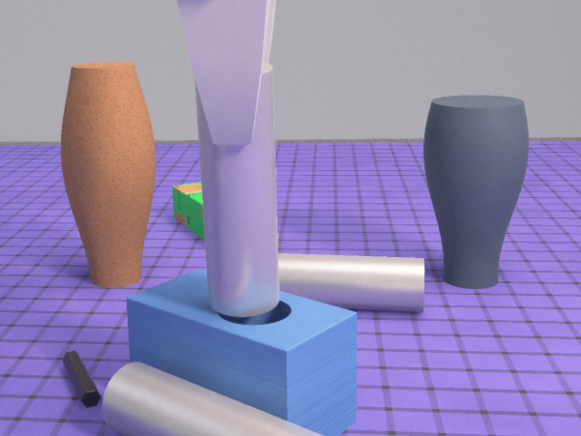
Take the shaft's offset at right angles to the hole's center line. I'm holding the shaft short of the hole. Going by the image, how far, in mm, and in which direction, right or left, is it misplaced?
4.2 mm, left
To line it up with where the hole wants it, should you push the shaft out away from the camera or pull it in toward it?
Pull in
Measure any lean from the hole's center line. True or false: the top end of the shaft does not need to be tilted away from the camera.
False
